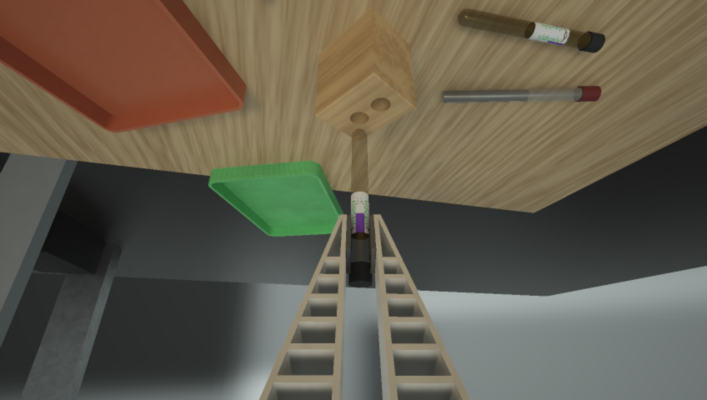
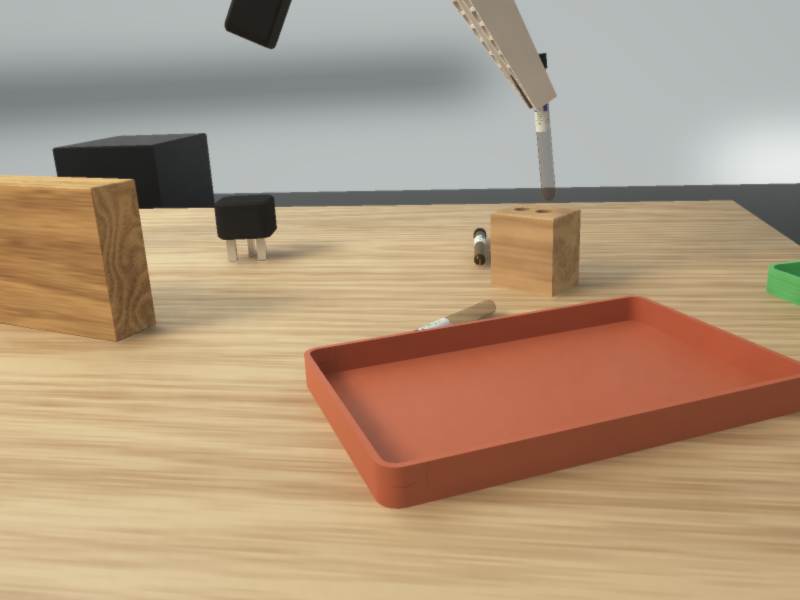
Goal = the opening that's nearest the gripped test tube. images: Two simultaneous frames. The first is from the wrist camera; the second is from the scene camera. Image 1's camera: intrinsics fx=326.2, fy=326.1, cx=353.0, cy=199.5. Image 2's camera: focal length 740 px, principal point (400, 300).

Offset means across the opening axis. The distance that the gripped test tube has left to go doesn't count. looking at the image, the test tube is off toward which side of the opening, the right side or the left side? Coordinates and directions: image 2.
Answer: the right side
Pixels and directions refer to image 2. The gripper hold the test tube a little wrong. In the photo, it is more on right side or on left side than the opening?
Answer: Right side
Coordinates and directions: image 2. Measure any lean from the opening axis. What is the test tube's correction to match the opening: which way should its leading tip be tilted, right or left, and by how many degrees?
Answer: Left, 5.5 degrees
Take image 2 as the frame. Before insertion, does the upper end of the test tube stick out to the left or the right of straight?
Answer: left
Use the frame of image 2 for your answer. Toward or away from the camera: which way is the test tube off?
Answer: Away from the camera
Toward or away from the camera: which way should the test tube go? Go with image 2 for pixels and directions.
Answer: Toward the camera
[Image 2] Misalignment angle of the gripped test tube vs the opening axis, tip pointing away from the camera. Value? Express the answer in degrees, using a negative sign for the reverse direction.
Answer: +1.8
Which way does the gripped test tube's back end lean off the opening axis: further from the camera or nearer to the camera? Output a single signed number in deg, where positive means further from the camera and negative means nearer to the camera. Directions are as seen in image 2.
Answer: -1.8
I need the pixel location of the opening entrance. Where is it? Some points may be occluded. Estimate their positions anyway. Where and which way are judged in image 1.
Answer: (359, 118)
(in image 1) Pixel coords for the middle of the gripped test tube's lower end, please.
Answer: (359, 130)
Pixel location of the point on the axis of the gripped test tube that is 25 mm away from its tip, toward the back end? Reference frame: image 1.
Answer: (359, 168)
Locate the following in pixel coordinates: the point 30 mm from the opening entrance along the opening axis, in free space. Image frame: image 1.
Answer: (359, 166)
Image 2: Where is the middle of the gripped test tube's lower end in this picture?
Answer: (549, 201)
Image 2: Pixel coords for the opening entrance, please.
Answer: (544, 211)
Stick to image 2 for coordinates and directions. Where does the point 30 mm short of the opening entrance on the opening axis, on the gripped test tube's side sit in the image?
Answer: (544, 160)
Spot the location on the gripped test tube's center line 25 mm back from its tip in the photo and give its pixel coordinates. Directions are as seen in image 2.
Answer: (545, 159)
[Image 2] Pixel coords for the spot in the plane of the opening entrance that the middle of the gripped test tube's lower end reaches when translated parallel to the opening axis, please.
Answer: (549, 211)
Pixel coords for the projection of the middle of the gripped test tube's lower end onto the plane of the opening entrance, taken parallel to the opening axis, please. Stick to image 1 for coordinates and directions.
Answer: (359, 121)
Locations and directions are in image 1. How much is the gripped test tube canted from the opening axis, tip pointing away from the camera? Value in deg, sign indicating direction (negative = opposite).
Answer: +5.8
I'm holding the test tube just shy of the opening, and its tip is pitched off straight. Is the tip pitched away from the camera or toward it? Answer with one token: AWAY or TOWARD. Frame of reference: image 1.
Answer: AWAY
